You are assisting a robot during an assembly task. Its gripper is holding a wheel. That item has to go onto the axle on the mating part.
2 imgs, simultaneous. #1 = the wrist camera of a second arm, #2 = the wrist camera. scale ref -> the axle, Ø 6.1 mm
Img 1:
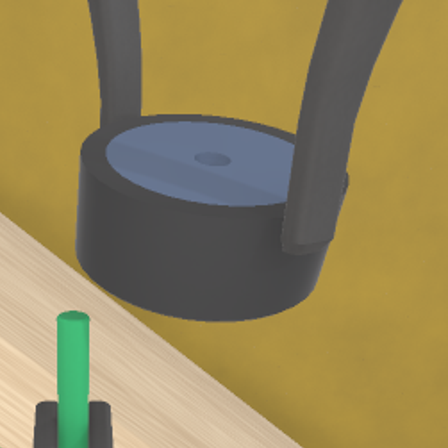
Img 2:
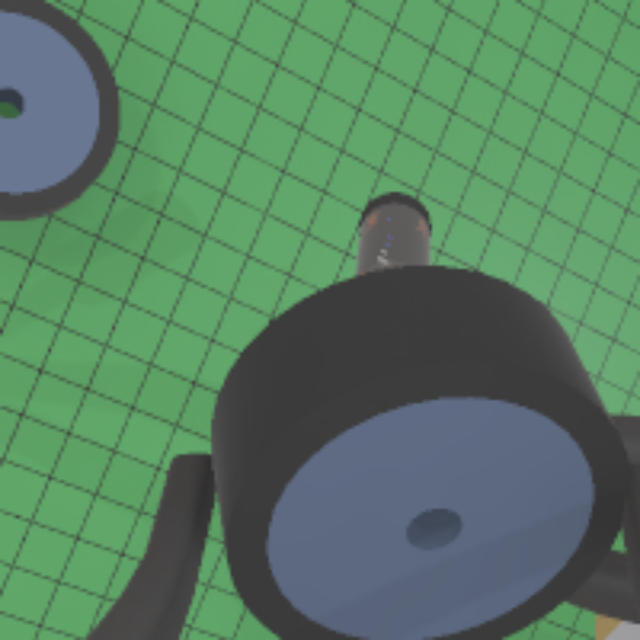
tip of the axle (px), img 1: [73, 315]
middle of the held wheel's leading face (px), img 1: [194, 257]
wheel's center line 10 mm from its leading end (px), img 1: [203, 206]
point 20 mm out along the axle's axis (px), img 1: [73, 202]
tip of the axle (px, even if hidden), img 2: [377, 534]
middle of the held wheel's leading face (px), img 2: [400, 423]
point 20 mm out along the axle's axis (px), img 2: [371, 638]
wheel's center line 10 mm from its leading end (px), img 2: [417, 478]
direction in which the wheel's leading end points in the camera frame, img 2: [-0.23, -0.66, 0.71]
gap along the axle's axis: 8.1 mm
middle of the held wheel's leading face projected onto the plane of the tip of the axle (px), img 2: [401, 386]
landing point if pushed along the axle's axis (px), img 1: [191, 298]

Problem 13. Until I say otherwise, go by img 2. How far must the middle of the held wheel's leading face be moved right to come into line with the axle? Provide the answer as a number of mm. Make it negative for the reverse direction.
-2.2

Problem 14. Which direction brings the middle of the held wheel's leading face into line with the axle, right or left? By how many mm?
left, 2.2 mm

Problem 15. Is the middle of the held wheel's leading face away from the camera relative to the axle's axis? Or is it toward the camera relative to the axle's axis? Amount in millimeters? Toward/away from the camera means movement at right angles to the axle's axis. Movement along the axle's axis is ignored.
toward, 24.8 mm

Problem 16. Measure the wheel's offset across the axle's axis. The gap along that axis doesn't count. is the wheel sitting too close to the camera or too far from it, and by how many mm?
too close to the camera, 24.8 mm

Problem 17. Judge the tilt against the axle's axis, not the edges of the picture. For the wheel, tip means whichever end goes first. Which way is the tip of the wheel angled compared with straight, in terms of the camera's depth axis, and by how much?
Toward the camera, 4°

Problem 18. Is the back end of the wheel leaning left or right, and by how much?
Right, 13°

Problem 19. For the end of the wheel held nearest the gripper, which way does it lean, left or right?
right

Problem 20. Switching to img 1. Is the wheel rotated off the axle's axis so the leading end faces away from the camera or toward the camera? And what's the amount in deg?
away, 13°

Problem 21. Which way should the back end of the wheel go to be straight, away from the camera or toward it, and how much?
Away from the camera, 13 degrees.

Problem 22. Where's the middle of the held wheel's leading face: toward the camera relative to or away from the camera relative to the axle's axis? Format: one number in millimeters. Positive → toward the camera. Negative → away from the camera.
-11.6

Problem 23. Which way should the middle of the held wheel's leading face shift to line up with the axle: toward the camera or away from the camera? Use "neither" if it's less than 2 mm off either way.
toward
